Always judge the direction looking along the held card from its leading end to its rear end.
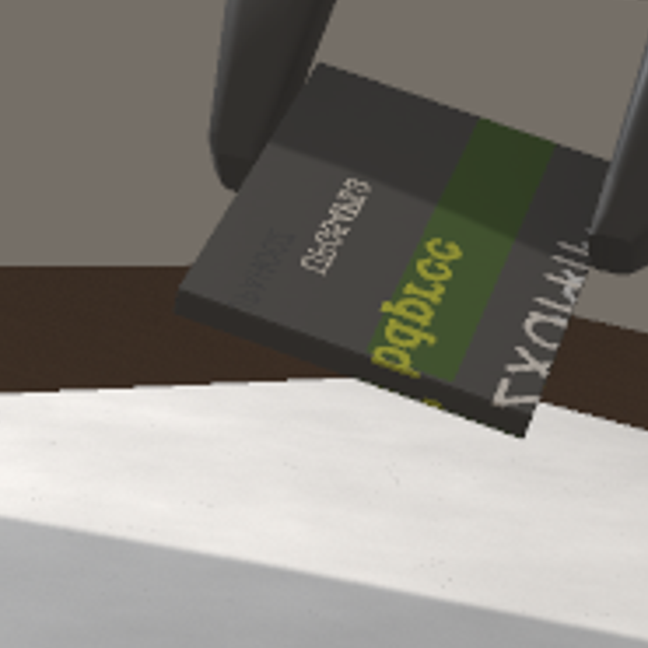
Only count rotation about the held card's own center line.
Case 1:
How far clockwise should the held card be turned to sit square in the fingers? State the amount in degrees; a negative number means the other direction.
-9
